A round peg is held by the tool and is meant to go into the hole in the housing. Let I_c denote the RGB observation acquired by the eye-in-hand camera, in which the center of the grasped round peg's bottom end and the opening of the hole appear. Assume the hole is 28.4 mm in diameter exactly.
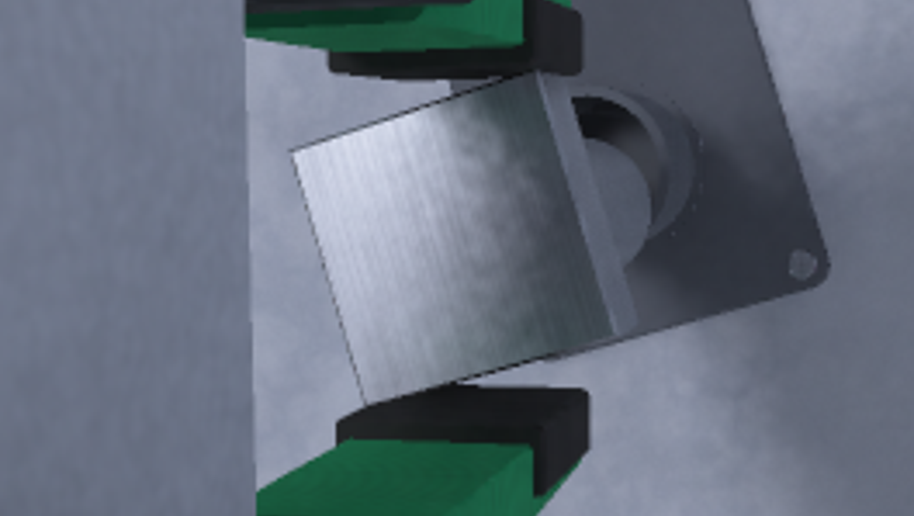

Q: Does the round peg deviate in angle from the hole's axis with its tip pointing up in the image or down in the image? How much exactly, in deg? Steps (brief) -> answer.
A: Tip at (580, 209)
50 mm back along its center line: (500, 228)
If it were straight, that would be at (500, 228)
The difference has a component of 0.0 px up in the image
At about 7.29 px/mm, that's 0.0 / 7.29 = 0.0 mm
Its rear end leans asin(0.0 / 50) = 0° that way
=> 0°
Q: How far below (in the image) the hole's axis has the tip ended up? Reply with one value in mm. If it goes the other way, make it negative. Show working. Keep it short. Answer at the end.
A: Tip at (580, 209), hole at (585, 171)
Gap along the axis ≈ 17.6 mm
Pushed straight in, it lands at (601, 204)
Its miss has a component of 32.7 px down in the image
Scale that way ≈ 5.34 px/mm
Offset = 32.7 / 5.34 = 6.1 mm
=> 6.1
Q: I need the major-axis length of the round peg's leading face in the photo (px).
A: 143 px
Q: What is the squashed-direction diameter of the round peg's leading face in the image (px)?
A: 139 px
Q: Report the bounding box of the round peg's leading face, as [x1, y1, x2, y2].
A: [511, 138, 651, 280]
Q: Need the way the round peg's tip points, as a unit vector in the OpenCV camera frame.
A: [0.22, -0.02, 0.98]
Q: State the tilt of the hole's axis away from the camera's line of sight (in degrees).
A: 13°
